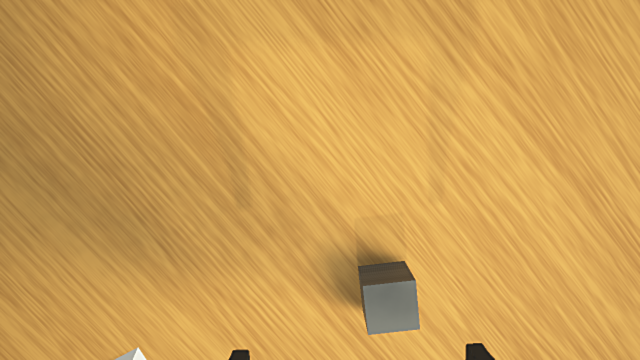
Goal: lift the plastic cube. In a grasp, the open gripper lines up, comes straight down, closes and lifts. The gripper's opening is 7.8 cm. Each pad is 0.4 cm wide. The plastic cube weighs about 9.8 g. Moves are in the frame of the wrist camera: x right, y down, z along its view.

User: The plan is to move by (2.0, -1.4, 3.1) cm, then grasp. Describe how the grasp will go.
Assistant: It's held firmly, and lifts cleanly.

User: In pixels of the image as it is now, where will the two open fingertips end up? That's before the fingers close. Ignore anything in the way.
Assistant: (306, 294) and (483, 289)
